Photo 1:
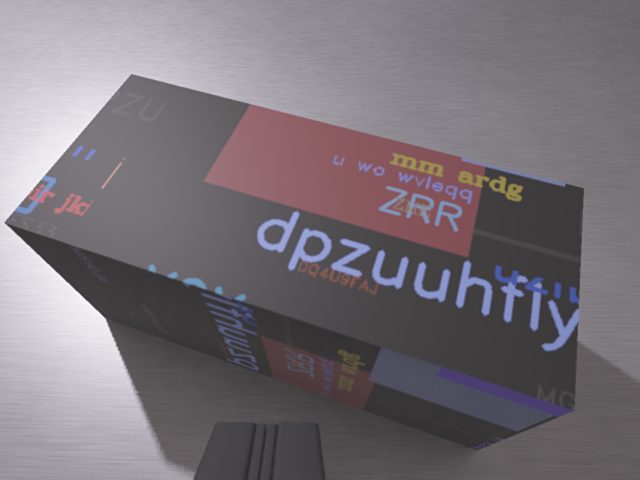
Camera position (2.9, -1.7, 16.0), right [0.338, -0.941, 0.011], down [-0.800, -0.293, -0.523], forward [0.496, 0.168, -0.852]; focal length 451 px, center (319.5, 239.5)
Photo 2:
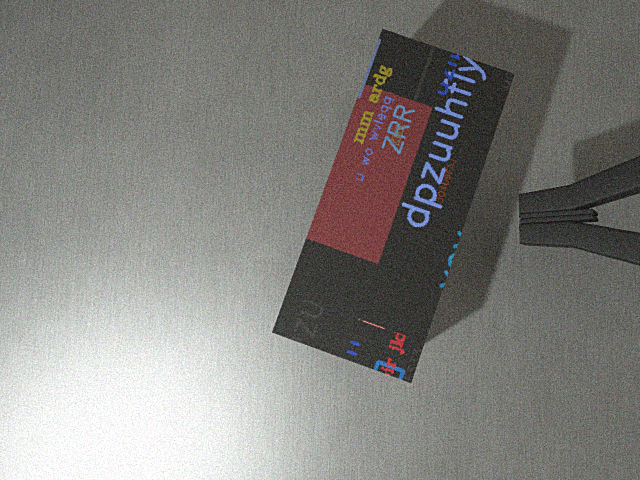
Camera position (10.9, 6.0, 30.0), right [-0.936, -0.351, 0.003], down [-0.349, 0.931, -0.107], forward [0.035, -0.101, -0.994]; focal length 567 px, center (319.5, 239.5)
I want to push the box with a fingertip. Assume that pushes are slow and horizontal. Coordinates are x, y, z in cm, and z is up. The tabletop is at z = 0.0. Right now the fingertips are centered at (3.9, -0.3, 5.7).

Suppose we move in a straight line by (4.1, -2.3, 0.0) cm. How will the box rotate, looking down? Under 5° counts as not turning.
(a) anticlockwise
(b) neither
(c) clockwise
a

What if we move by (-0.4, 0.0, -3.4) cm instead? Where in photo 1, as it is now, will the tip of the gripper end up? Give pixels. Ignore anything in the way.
(272, 474)

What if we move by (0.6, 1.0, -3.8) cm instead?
(256, 426)

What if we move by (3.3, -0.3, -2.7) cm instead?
(329, 342)
